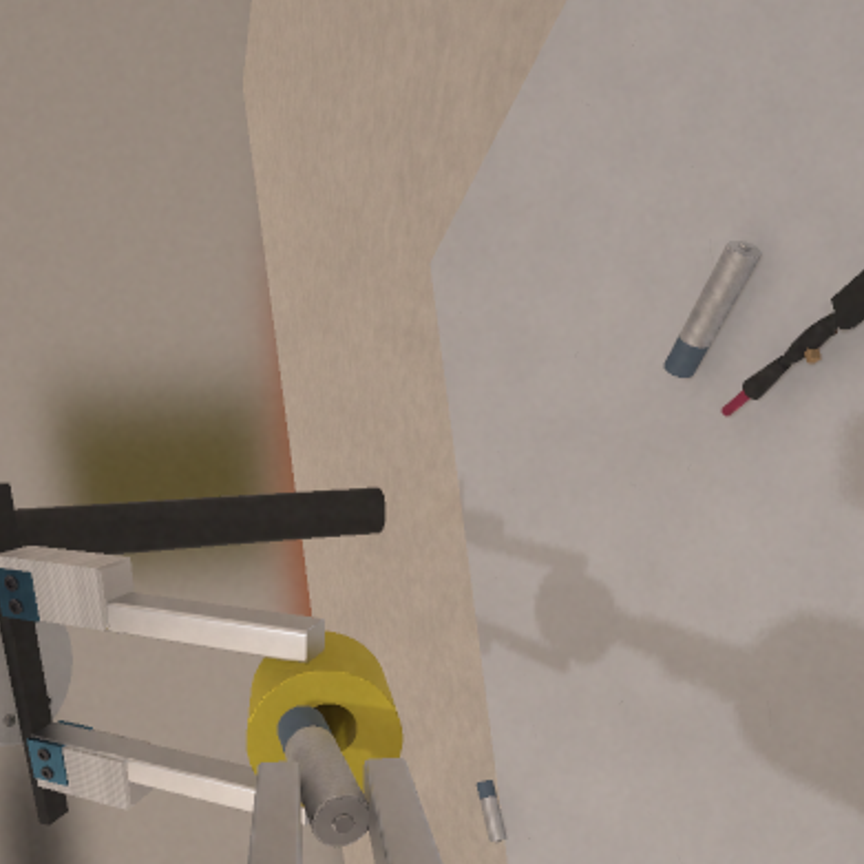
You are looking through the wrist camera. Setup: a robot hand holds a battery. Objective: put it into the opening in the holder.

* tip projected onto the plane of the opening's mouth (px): [300, 719]
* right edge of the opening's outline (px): [357, 727]
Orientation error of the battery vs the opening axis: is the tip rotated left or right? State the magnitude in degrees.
10 degrees left
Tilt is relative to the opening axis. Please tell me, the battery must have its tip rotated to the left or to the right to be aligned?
To the right.
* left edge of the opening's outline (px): [300, 732]
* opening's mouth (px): [328, 729]
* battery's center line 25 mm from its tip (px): [319, 769]
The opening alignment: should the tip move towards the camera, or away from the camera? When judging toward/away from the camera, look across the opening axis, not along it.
away
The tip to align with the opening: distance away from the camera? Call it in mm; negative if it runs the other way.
4.3
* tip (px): [301, 727]
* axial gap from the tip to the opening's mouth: 5.6 mm
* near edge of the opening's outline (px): [326, 703]
